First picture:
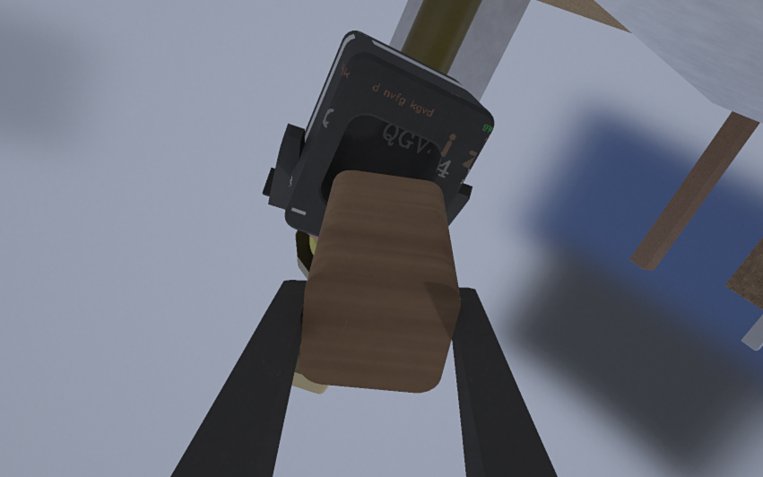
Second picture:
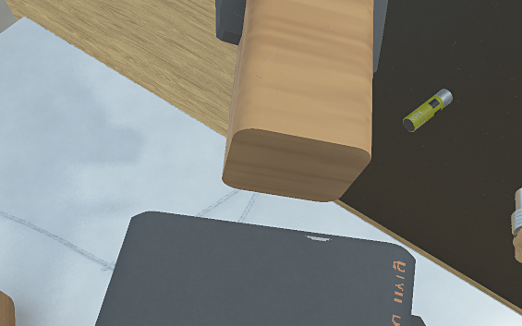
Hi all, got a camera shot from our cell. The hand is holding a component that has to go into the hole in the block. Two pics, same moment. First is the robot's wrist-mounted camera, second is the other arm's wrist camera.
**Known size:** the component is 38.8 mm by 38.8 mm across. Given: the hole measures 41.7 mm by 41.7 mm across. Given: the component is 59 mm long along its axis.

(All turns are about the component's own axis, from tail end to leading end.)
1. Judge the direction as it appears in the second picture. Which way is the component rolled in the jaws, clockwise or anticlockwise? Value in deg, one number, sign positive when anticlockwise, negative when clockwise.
5
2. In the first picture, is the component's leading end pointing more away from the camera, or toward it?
Away
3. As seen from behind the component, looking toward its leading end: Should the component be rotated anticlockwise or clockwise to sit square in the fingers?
Anticlockwise
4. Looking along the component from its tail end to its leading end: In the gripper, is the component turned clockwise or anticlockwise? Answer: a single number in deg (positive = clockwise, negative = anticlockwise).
5
